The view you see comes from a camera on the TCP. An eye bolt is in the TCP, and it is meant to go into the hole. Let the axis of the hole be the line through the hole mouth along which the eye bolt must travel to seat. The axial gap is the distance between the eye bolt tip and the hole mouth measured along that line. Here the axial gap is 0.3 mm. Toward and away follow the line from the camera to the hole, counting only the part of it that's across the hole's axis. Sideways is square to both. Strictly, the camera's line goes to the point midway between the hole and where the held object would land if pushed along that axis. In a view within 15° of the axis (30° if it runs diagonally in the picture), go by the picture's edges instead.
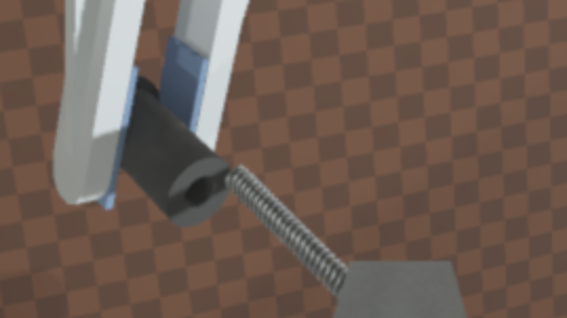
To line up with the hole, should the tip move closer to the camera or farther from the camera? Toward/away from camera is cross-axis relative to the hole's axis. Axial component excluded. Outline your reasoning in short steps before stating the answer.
Tip at [235, 175], hole at [200, 192]
Gap along the axis ≈ 0.3 mm
Pushed straight in, it lands at [233, 174]
Its miss has a component of 13.5 px farther from the camera
Scale that way ≈ 4.4 px/mm
Offset = 13.5 / 4.4 = 3.1 mm
So: closer
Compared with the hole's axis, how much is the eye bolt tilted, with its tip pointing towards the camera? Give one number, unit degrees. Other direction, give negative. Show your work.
Tip at [235, 175]
20 mm back along its center line: [314, 255]
If it were straight, that would be at [311, 246]
The difference has a component of 8.6 px farther from the camera
At about 4.24 px/mm, that's 8.6 / 4.24 = 2.0 mm
Its back end leans asin(2.0 / 20) = 6° that way, so its tip points closer to the camera
So: 6
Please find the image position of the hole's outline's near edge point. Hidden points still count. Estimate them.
[191, 184]
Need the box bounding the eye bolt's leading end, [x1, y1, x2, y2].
[224, 164, 245, 186]
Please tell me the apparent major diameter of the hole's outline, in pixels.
36 px
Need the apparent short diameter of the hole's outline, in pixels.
23 px
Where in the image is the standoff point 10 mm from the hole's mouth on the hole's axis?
[235, 227]
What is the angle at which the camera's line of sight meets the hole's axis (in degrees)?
47°
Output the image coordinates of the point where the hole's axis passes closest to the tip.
[201, 193]
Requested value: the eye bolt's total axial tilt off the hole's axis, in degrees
6°
